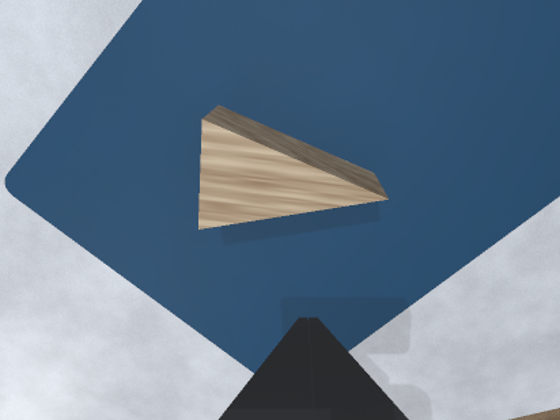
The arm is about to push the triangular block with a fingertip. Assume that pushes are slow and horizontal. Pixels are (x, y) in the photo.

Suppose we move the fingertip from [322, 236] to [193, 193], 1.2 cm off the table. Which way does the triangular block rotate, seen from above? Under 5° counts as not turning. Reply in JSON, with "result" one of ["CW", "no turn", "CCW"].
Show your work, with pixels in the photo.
In the photo, it goes mostly left.
The center of mass is at [266, 171].
The push's line passes below the center of mass.
Pushing left, below the center of mass, turns it clockwise.
Answer: {"result": "CW"}
